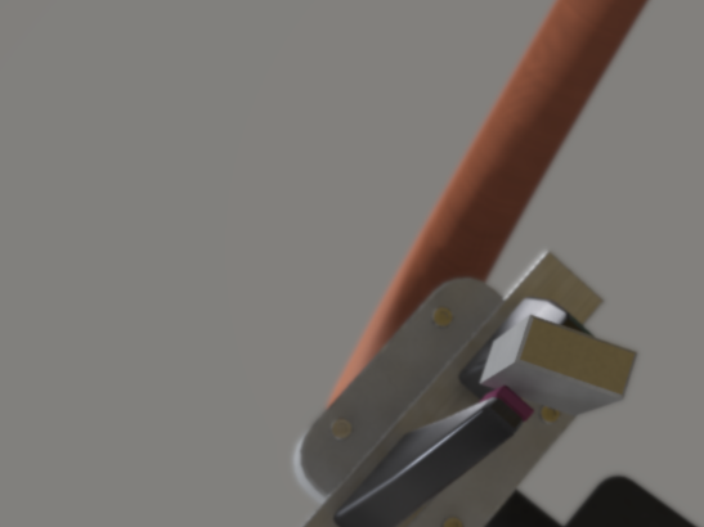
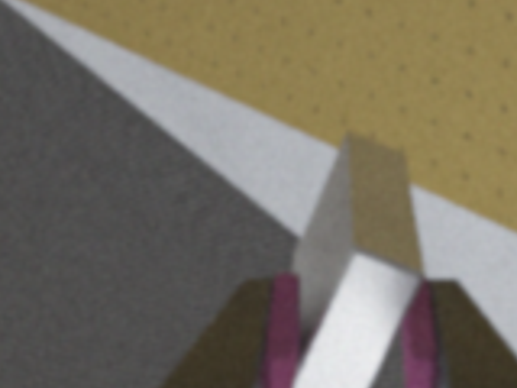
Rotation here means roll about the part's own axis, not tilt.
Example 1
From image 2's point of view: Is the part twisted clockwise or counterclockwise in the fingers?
Clockwise
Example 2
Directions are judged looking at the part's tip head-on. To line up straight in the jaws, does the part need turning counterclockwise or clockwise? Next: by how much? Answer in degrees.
23° clockwise
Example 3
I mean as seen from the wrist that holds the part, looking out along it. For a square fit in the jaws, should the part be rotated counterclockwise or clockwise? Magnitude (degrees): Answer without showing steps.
23° counterclockwise
